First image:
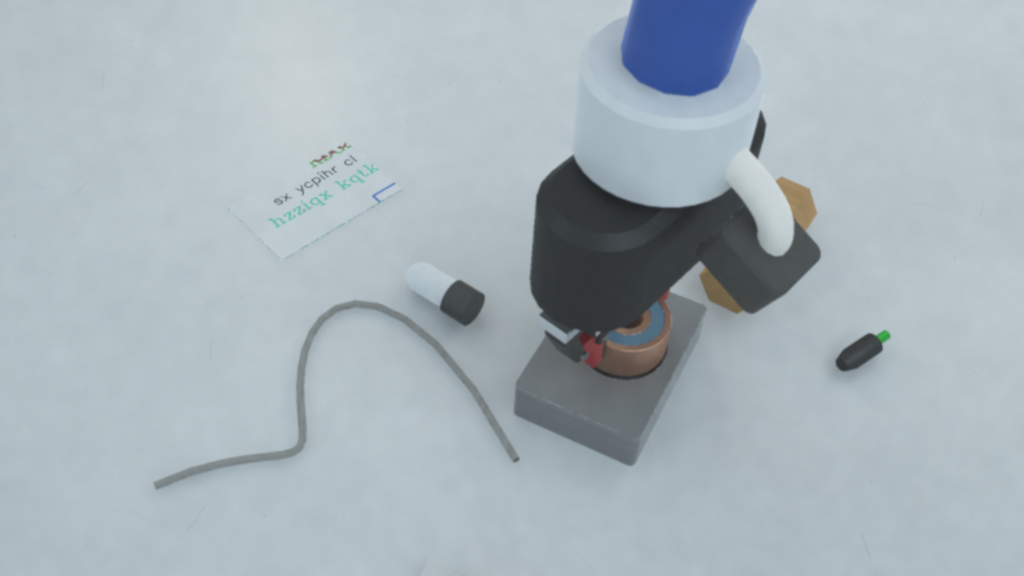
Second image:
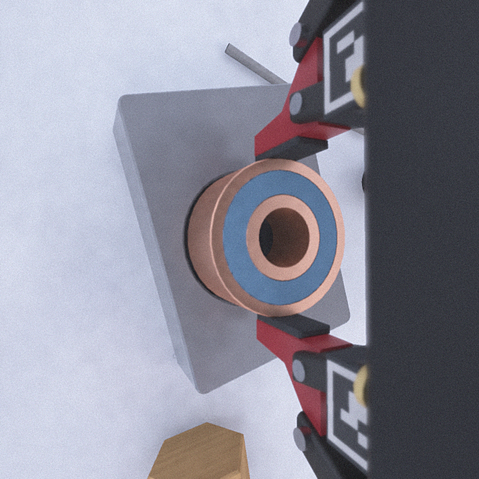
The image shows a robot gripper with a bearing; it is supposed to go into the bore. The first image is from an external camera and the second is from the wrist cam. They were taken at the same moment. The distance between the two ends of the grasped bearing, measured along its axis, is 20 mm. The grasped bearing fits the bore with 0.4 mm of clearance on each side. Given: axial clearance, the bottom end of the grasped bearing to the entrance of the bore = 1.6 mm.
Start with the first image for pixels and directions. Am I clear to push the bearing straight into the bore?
Yes. It's lined up and straight, so push it straight in.
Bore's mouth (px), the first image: [622, 342]
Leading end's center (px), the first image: [622, 340]
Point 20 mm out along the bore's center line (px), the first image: [626, 317]
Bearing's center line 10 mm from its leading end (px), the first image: [624, 328]
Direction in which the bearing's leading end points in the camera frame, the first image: [-0.04, 0.65, 0.76]
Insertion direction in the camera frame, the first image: [-0.04, 0.65, 0.76]
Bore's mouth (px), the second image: [249, 238]
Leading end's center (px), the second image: [251, 238]
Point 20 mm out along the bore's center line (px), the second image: [281, 237]
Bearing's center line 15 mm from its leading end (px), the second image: [275, 237]
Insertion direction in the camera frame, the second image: [-0.43, 0.01, 0.90]
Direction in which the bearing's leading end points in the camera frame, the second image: [-0.43, 0.00, 0.90]
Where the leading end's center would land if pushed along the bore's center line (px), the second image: [249, 238]
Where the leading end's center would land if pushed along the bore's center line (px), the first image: [621, 342]
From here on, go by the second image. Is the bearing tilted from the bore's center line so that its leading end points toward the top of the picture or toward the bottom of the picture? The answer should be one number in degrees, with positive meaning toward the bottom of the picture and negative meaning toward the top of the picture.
0
